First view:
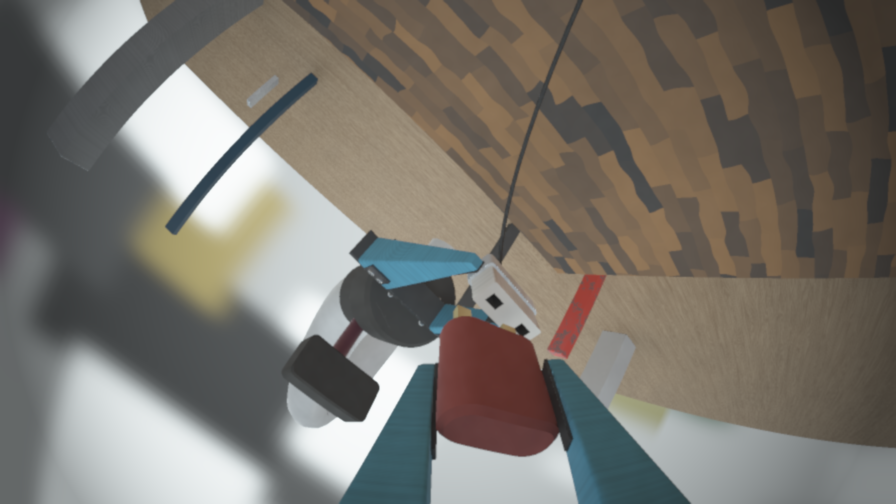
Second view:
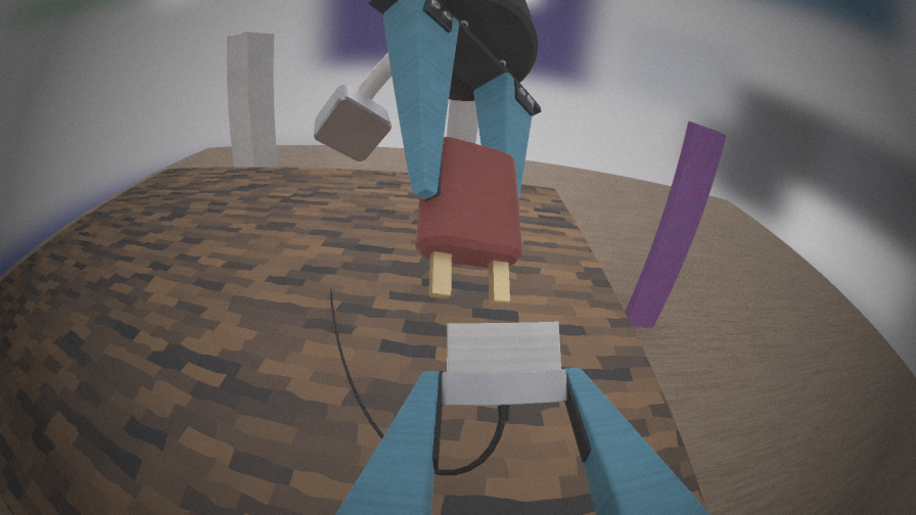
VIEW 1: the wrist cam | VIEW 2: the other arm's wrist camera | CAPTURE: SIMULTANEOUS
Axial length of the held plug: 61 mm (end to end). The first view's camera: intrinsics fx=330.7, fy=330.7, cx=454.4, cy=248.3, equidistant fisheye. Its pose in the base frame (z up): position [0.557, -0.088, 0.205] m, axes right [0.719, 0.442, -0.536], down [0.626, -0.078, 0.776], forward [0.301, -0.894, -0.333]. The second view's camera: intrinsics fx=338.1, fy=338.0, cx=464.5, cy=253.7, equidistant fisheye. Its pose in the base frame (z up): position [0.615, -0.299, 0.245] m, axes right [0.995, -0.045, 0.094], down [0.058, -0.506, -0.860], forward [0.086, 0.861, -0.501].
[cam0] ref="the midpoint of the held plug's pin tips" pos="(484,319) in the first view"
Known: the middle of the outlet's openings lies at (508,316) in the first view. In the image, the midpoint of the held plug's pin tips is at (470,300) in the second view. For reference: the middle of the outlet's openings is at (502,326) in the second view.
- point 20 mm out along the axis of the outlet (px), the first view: (515,344)
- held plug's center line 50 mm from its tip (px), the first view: (497,410)
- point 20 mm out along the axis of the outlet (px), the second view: (500,272)
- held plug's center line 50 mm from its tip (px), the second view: (470,176)
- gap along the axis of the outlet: 8 mm
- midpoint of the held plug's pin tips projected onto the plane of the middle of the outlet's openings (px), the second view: (470,323)
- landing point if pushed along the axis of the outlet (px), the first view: (483,309)

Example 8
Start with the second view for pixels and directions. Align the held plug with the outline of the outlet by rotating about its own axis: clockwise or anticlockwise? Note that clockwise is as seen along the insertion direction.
clockwise

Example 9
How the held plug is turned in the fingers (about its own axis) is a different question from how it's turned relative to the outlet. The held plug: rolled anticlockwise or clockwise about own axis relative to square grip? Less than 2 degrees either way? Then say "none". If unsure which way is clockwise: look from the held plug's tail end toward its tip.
clockwise

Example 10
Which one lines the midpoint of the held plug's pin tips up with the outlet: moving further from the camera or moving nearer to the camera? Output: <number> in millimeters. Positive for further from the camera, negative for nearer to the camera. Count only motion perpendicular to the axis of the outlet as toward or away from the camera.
7

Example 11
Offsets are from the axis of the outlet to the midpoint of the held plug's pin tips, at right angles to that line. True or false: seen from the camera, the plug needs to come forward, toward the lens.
False
